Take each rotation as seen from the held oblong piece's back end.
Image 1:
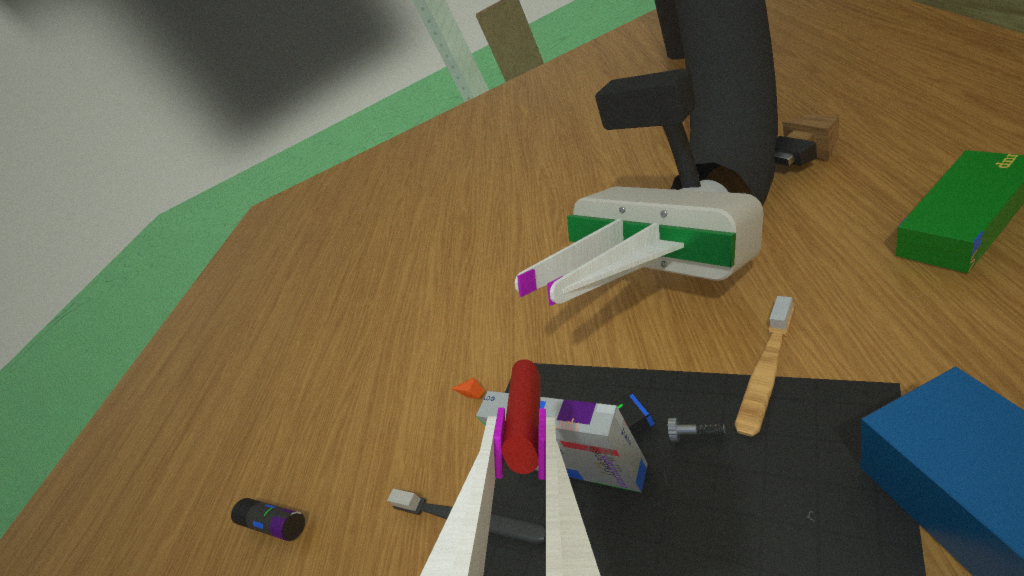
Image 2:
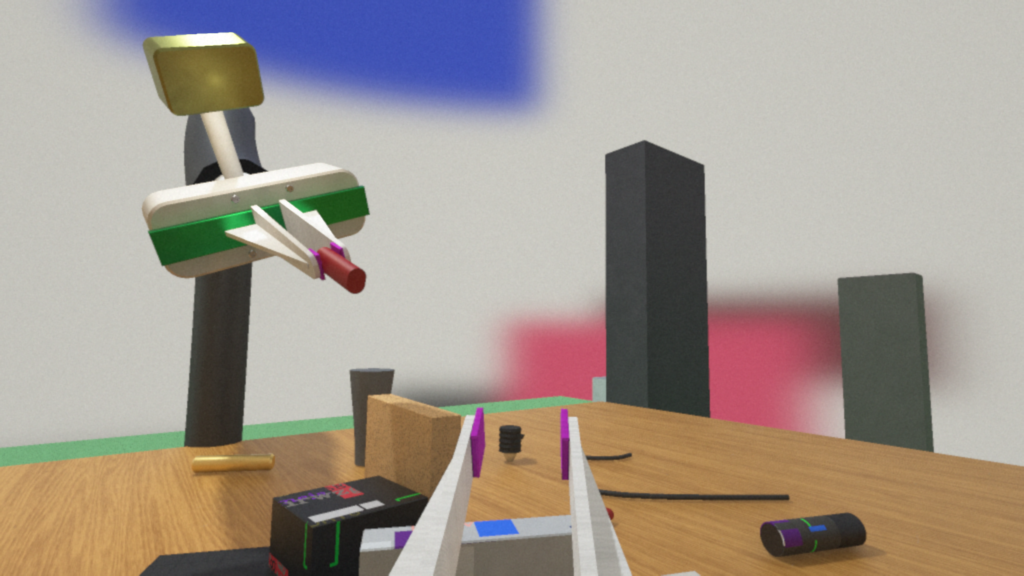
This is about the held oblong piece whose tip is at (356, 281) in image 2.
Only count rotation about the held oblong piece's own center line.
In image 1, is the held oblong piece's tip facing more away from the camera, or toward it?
away
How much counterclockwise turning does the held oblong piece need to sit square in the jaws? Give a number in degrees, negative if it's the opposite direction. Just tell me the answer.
-20
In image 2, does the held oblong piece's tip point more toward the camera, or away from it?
toward
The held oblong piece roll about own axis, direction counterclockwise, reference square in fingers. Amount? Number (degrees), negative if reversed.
20
